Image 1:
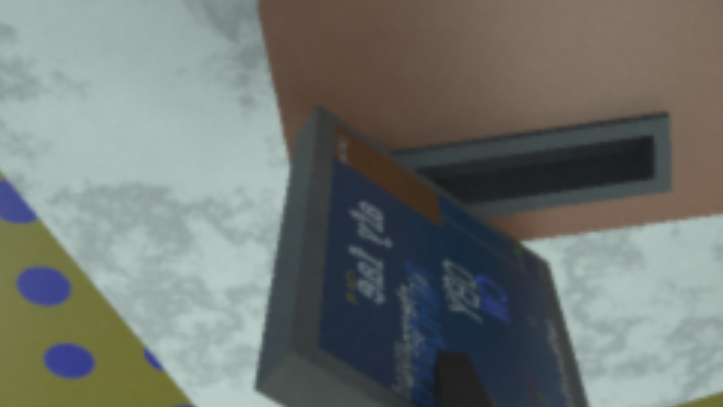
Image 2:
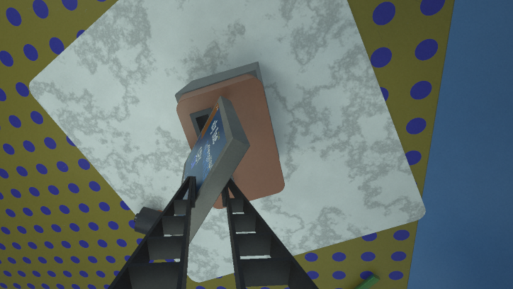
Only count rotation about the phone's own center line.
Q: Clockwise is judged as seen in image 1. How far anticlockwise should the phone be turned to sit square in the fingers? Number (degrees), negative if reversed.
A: 29
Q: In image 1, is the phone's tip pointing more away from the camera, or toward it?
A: away
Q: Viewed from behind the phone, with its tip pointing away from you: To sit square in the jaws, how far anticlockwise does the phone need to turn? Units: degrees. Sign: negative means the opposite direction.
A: 29
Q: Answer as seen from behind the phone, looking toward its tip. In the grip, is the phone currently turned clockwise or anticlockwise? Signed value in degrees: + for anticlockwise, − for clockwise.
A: -29
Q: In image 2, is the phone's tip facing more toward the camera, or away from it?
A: away
